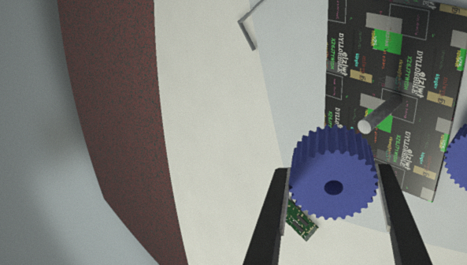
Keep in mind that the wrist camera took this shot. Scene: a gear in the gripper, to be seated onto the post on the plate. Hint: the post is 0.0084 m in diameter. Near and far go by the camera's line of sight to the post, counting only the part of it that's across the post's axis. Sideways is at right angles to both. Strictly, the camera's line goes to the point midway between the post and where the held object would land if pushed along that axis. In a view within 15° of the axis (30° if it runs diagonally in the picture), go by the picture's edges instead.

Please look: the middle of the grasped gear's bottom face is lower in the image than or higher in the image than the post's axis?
lower
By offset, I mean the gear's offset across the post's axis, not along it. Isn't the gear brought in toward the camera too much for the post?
No
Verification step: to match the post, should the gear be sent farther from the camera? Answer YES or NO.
NO
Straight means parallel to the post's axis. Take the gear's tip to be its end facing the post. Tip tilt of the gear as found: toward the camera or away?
As found, the tip is tilted 24° away from the camera.
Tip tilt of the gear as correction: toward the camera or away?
As correction, the tip should be tilted 24° toward the camera.
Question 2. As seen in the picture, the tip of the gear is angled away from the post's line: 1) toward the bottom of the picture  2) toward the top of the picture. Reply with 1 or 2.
2
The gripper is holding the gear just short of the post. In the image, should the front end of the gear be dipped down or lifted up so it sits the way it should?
down
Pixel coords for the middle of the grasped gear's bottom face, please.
(332,159)
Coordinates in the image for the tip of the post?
(364,127)
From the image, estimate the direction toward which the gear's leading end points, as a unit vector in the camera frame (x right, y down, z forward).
[0.01, -0.45, 0.89]
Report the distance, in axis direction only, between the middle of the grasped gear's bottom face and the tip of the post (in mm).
32.6 mm
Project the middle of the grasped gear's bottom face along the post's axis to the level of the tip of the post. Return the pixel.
(364,132)
